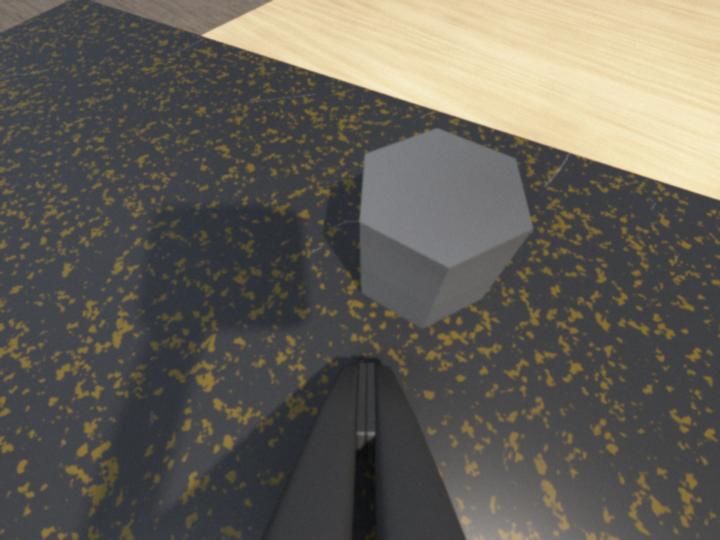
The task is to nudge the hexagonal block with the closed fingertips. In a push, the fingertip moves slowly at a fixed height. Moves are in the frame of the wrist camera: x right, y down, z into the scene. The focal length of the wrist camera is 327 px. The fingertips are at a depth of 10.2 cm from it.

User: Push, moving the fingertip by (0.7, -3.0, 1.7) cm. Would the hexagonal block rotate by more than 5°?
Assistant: Yes.

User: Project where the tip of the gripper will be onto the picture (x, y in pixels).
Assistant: (385, 278)

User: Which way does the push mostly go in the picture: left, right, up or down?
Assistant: up

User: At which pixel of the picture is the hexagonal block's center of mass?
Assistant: (429, 233)
